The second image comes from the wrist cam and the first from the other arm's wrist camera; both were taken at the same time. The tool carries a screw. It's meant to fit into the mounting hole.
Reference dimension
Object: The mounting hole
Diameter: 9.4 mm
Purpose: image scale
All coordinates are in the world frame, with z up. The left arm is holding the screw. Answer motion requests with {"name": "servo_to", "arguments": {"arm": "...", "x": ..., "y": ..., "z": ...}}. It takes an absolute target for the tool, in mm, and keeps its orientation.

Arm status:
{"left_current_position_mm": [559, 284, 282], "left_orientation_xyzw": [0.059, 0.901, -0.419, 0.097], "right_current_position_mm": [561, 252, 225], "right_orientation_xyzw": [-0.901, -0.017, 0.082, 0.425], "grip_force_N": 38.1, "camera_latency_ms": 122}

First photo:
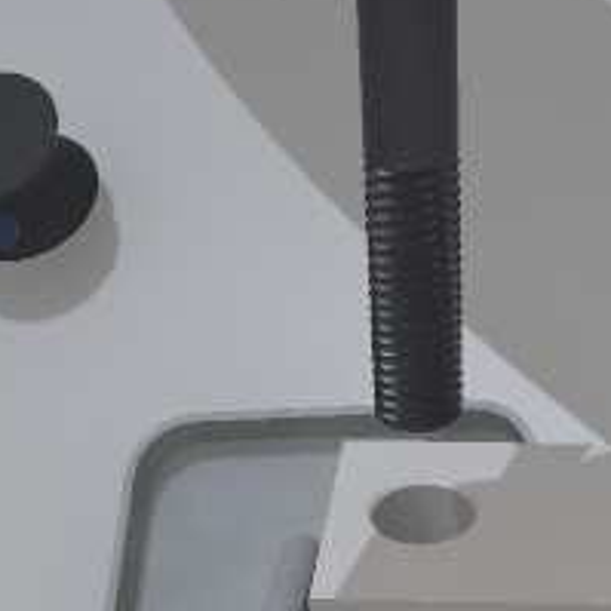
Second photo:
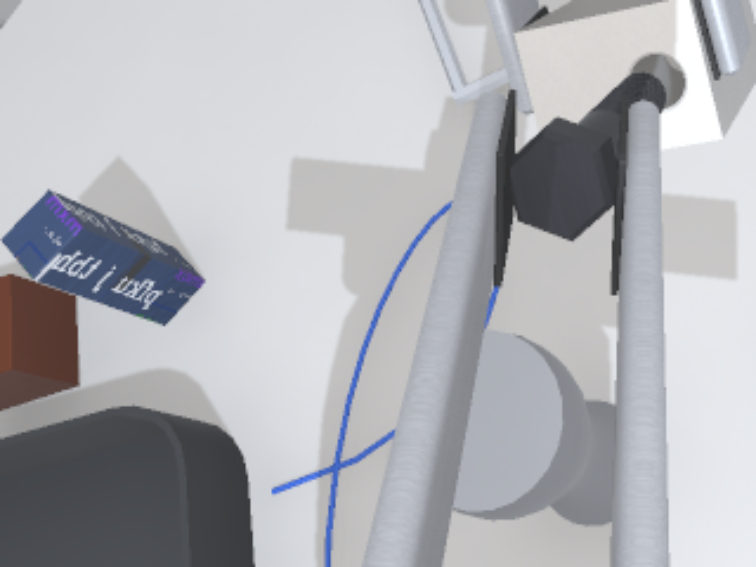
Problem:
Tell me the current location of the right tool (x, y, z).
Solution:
[561, 252, 225]
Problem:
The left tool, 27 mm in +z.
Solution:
{"name": "servo_to", "arguments": {"arm": "left", "x": 559, "y": 284, "z": 309}}
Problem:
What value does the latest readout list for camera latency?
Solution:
122 ms
